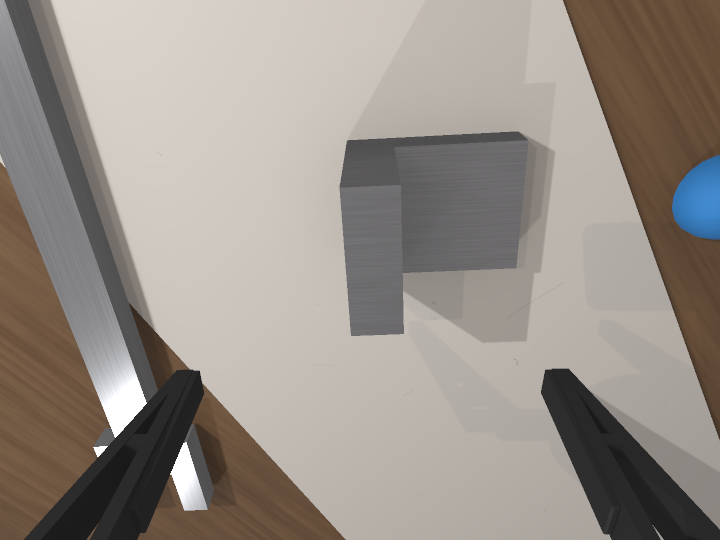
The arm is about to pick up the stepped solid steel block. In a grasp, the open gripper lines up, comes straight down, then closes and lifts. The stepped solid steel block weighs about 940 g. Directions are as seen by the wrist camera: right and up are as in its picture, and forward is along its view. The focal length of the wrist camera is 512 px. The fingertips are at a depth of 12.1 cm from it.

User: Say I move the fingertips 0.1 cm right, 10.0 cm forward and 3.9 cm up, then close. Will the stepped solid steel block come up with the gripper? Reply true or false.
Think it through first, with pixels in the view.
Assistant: Open fingertips: (275, 241) and (461, 239)
Their height above the table: 1.9 cm
Way in: clear.
The fingers overlap it by 4.5 cm from their tips.
Width at the pads: 1.9 cm
Once gripped, the pads press on it head-on.
Weight: about 940 g
Center of mass: (408, 219), 1.9 cm horizontally from the middle of where it's gripped
The pads can hold that.
Answer: true

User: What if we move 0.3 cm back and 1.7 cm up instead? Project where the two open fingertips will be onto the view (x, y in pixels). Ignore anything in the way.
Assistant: (199, 310) and (546, 308)

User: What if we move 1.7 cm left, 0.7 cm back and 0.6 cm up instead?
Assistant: (115, 360) and (474, 359)
